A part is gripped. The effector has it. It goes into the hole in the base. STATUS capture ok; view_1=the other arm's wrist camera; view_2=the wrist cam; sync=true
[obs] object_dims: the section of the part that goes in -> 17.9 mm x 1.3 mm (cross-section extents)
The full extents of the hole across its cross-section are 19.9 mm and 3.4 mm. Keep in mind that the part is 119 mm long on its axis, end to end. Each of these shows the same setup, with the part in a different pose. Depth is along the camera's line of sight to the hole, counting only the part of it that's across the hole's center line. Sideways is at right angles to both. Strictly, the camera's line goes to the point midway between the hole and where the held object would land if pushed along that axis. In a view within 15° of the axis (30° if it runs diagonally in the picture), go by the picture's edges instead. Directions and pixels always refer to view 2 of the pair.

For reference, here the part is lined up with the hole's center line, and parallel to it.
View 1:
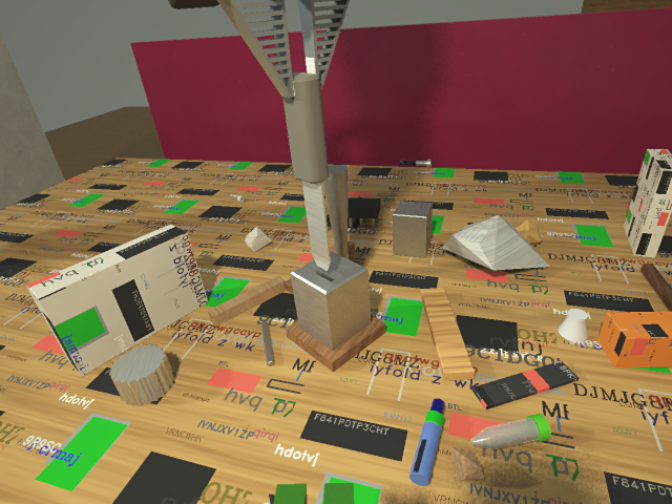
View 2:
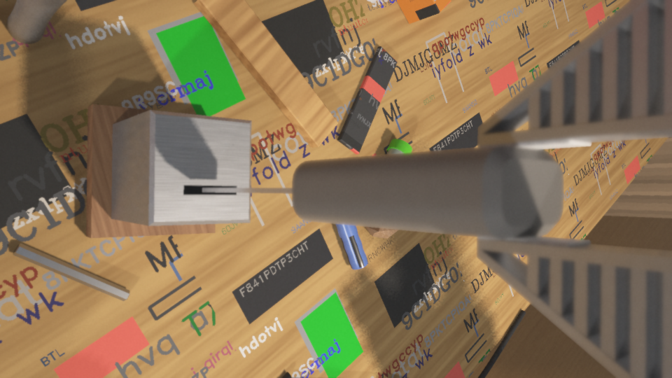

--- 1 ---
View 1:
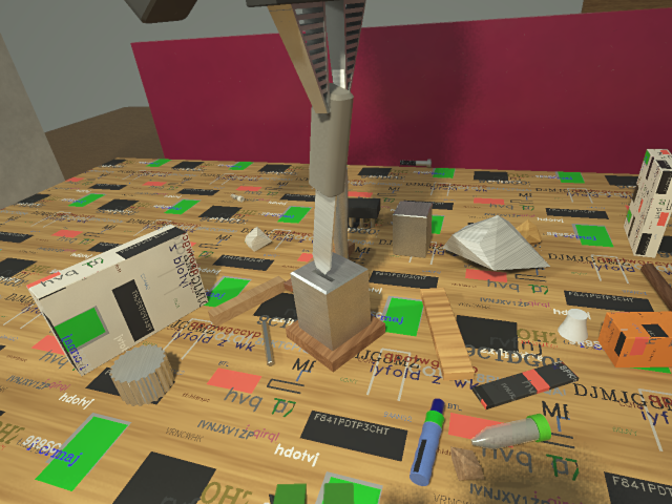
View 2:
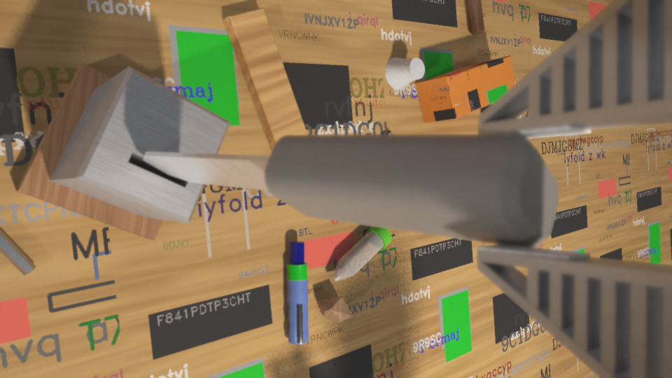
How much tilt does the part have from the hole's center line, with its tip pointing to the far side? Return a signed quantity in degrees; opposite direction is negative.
-11
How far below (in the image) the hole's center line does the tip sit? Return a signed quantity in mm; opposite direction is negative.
-1.4
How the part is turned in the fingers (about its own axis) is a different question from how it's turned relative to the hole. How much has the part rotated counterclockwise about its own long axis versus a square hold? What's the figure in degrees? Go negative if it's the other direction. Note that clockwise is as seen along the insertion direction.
-25
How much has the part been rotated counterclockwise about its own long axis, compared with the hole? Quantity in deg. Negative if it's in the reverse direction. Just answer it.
-3
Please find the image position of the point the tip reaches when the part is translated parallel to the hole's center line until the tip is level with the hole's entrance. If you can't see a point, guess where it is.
(153, 166)

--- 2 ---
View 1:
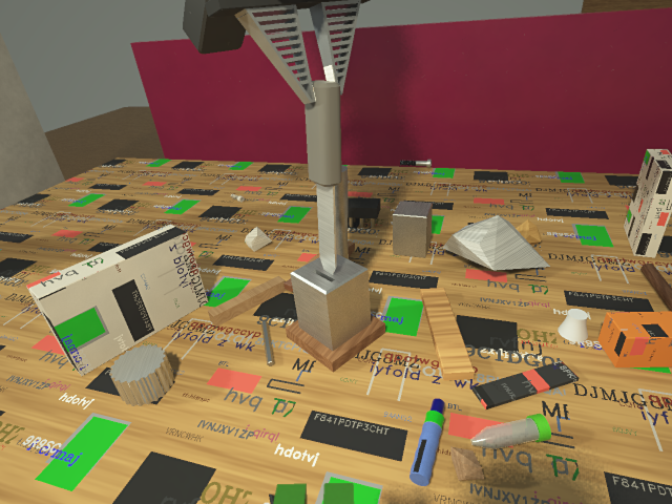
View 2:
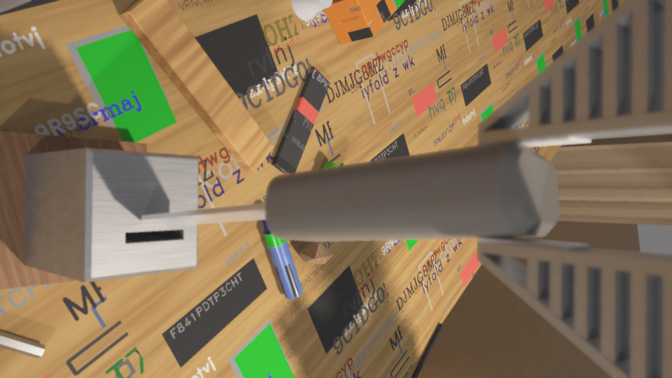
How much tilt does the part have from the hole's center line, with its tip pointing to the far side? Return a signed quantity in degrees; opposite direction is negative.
1
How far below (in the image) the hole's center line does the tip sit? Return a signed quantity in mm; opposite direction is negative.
-4.7
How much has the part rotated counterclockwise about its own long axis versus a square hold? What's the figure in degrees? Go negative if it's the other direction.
-6
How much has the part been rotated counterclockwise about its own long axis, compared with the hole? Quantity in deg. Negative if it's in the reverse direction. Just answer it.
-6
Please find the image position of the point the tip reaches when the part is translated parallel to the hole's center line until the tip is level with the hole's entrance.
(155, 221)

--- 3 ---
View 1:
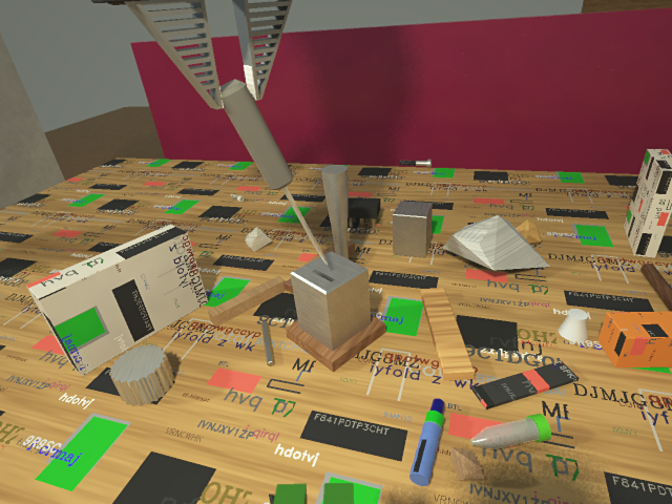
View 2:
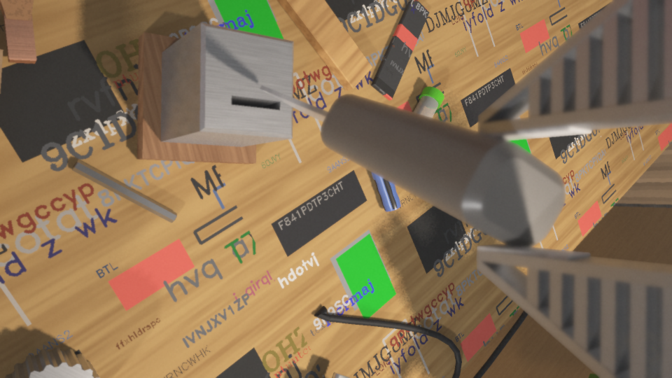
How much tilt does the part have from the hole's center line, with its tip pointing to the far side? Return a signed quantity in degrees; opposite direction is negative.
13
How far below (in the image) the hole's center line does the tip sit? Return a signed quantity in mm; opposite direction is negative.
-0.4
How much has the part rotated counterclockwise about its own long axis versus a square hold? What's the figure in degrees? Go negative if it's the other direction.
-22
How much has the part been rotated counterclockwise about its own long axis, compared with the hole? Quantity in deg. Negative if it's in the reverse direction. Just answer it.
-21
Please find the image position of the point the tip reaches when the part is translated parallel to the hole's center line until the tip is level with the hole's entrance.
(260, 100)

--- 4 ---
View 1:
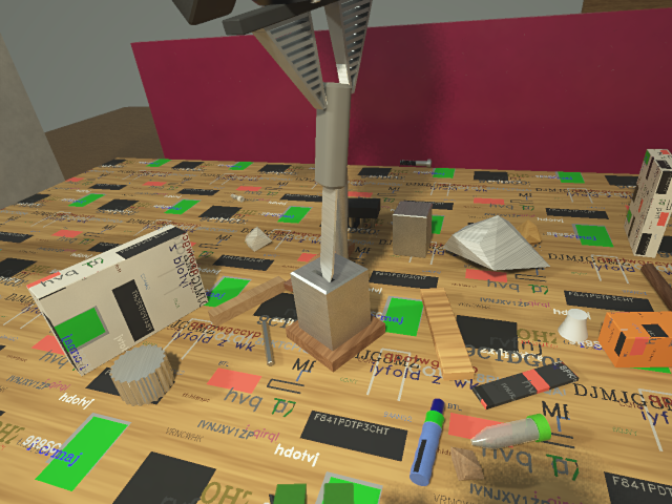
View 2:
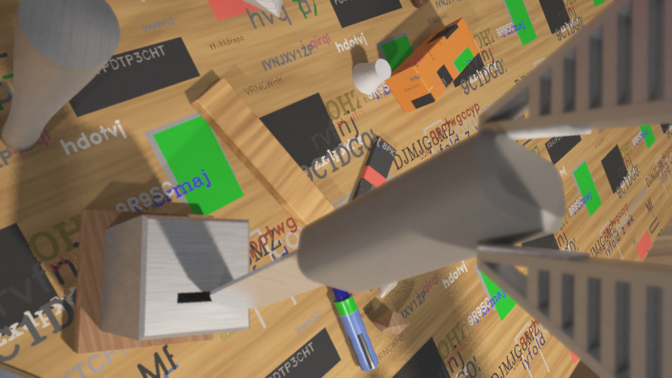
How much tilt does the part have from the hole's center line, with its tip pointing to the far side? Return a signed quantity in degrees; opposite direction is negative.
2
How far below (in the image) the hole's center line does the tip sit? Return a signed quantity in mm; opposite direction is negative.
2.2
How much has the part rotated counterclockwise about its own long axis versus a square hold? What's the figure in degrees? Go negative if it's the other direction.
-20
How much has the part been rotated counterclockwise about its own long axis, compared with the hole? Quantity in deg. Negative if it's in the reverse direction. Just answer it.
-16
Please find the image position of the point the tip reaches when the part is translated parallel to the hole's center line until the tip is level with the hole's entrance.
(224, 304)
